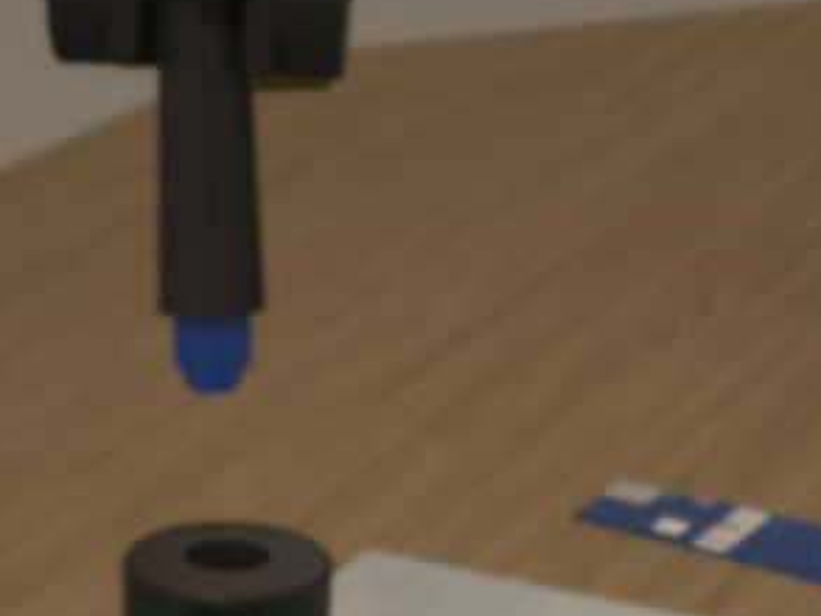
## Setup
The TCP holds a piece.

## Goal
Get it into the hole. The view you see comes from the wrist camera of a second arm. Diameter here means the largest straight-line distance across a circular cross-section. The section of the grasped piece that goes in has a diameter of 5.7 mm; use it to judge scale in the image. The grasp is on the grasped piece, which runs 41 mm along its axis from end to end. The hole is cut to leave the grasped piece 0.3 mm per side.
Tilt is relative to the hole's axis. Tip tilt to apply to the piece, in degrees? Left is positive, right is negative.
+2.6°
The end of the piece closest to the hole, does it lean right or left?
It leans right.
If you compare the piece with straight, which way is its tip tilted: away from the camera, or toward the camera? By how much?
Toward the camera, 5.0 degrees
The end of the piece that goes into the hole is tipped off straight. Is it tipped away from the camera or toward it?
toward
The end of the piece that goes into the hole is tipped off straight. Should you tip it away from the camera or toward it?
away
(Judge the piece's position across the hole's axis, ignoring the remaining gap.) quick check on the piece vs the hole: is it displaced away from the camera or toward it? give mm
away from the camera, 3.7 mm
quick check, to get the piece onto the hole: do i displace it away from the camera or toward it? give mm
toward the camera, 3.7 mm
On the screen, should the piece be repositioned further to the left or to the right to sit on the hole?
It should be repositioned further to the right.
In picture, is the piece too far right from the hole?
No
